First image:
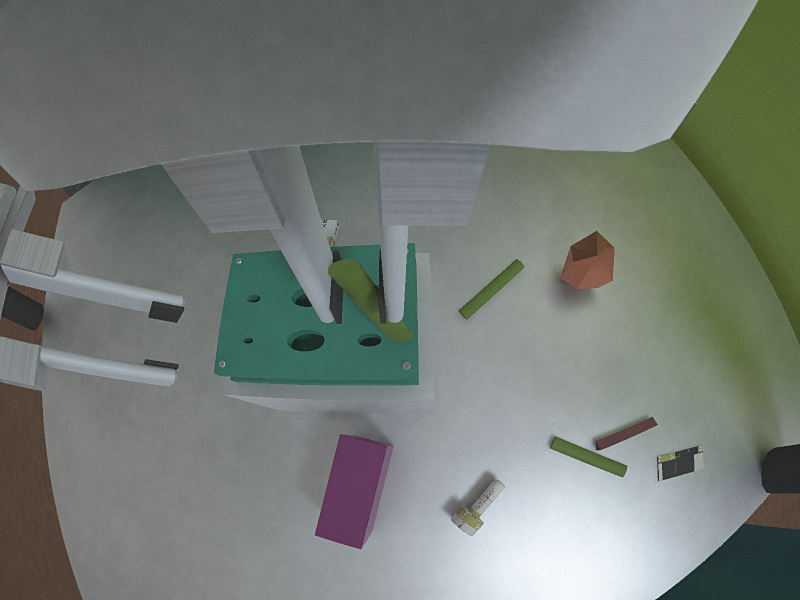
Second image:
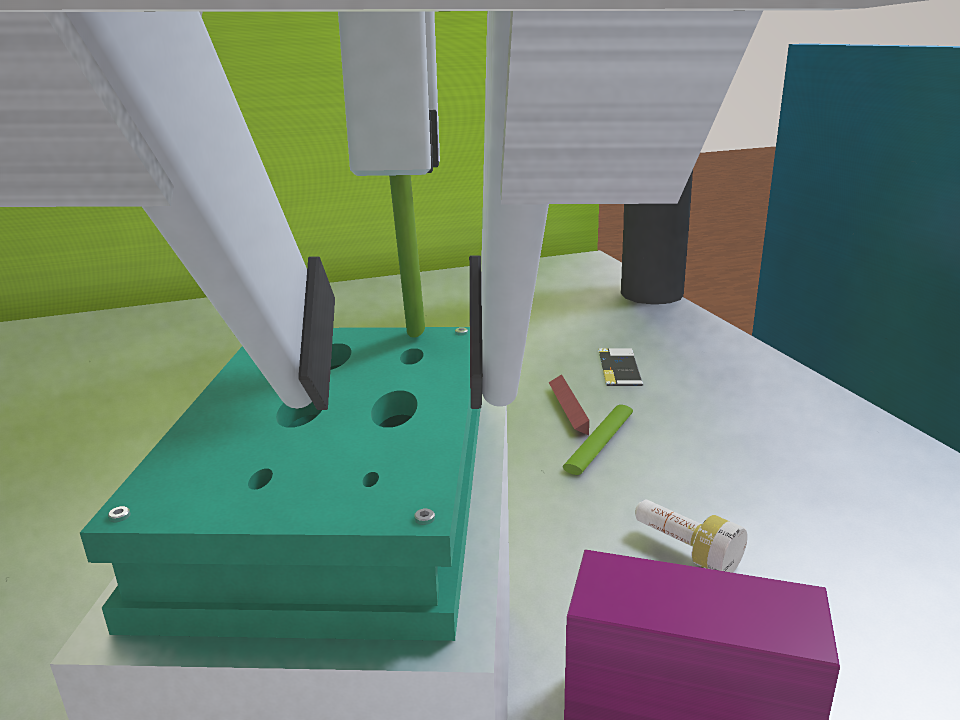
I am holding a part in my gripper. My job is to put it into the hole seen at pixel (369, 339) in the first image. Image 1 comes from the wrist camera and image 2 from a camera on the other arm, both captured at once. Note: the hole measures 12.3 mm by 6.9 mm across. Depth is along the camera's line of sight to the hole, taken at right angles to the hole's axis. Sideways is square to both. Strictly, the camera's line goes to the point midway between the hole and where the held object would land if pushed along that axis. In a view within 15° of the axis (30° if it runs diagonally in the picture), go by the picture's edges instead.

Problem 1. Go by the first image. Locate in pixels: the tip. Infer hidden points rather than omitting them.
(401, 336)
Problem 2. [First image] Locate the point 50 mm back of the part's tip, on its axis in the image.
(369, 298)
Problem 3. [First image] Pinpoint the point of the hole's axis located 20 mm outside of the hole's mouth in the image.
(363, 327)
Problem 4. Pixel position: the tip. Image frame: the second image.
(415, 328)
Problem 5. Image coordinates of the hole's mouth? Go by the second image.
(411, 356)
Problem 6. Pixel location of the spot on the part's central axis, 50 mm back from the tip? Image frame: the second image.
(400, 176)
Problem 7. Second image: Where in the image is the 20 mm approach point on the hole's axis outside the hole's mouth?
(407, 292)
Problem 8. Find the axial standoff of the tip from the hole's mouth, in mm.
2.7 mm
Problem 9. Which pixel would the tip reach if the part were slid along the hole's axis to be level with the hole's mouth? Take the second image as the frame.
(416, 336)
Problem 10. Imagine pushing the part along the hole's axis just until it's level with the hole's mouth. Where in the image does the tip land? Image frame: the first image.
(401, 338)
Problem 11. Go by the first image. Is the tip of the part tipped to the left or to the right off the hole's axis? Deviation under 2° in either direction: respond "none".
right
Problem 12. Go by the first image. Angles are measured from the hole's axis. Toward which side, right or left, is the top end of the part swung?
left
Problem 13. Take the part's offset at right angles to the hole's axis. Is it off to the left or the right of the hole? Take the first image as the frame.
right
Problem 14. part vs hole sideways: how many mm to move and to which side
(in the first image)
15.3 mm, left
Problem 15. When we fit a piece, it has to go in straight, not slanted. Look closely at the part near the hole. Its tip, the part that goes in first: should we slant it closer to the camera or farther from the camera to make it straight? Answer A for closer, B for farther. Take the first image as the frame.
B
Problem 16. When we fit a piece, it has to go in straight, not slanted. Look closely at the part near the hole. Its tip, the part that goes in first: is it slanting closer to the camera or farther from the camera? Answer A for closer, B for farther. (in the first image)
A
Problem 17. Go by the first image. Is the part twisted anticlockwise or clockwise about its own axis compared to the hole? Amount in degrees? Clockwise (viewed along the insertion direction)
0°
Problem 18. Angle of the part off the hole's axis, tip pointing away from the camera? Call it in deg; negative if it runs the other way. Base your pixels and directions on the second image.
10
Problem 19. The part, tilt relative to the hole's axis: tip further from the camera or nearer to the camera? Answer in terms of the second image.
further
